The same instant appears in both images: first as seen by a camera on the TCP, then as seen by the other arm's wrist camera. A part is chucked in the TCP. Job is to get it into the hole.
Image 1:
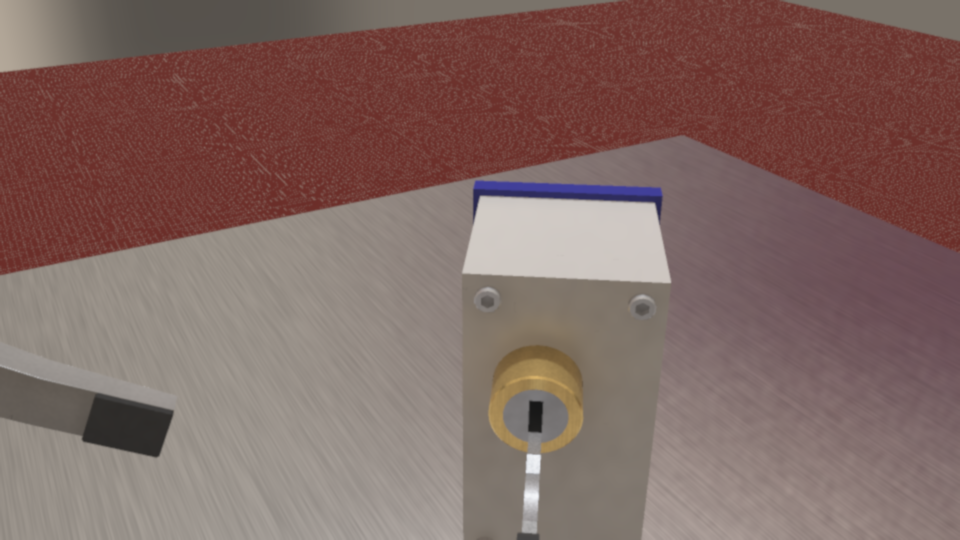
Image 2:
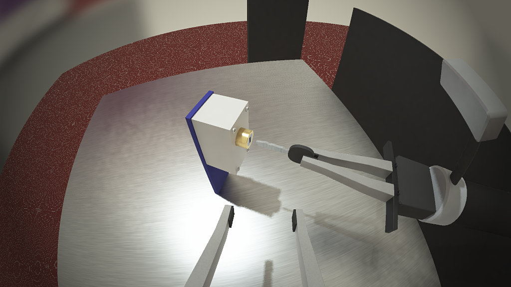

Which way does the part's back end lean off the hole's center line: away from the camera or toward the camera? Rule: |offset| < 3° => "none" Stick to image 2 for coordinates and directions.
none
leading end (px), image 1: [535, 438]
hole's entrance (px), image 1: [535, 416]
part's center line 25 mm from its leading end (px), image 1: [529, 526]
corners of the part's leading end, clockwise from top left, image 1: [528, 433], [541, 433], [541, 443], [528, 442]
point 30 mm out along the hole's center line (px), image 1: [529, 517]
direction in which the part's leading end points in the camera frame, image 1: [0.09, -0.46, 0.88]
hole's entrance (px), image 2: [250, 139]
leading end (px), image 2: [256, 141]
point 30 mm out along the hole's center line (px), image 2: [278, 148]
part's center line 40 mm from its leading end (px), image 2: [294, 153]
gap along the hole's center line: 6.9 mm
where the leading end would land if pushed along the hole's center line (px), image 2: [250, 139]
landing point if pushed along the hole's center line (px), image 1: [536, 417]
